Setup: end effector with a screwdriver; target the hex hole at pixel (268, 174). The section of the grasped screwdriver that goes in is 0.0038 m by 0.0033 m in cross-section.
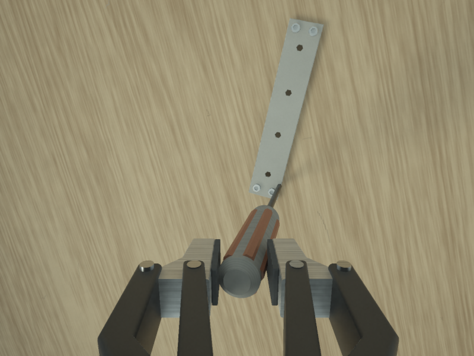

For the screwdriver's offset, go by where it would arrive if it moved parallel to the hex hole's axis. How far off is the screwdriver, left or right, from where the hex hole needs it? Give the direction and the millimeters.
8.9 mm right
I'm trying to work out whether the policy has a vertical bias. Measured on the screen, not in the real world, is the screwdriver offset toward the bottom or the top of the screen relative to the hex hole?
Bottom
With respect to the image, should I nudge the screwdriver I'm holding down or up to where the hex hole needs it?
up
